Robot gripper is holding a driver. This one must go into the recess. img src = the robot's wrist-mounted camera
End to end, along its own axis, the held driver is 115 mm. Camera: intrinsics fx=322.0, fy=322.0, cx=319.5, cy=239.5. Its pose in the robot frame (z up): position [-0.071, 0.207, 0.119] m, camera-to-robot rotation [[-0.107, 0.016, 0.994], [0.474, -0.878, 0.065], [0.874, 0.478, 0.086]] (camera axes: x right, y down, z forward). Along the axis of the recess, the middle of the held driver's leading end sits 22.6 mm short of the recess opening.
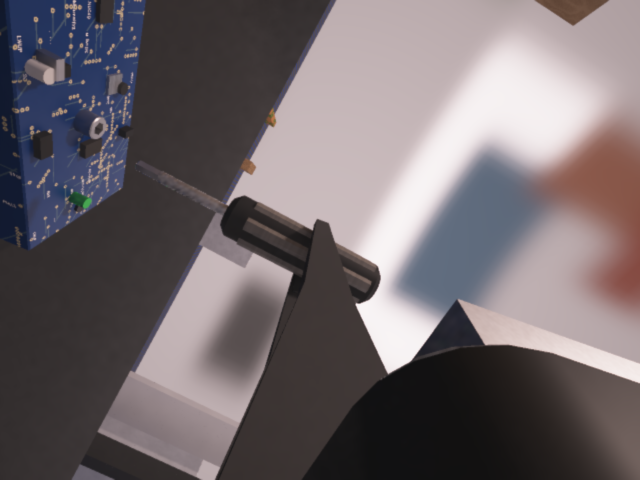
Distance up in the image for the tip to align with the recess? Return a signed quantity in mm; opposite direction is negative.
+6.6
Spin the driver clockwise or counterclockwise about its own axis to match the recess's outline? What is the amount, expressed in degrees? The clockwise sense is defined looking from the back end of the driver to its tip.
Can't tell exactly from this view: somewhere between 19 degrees clockwise and 14 degrees counterclockwise. A closer look or another angle would help.
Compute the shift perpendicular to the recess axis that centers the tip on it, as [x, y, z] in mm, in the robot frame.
[4.8, 6.8, -0.6]
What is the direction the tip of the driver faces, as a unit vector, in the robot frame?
[-0.02, -0.02, -1.00]
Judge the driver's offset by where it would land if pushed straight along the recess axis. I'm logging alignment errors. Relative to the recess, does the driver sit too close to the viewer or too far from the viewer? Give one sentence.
It sits too close to the viewer.
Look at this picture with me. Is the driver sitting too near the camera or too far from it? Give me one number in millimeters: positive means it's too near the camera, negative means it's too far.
+5.1 mm
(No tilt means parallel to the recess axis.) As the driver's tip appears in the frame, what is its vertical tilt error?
Tip tilted up
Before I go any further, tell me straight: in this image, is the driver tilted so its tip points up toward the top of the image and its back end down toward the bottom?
Yes
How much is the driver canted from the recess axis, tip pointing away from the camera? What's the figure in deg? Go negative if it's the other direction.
+2
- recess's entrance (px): (98, 128)
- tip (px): (138, 165)
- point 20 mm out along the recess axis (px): (144, 151)
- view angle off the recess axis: 61 degrees
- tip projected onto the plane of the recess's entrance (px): (85, 139)
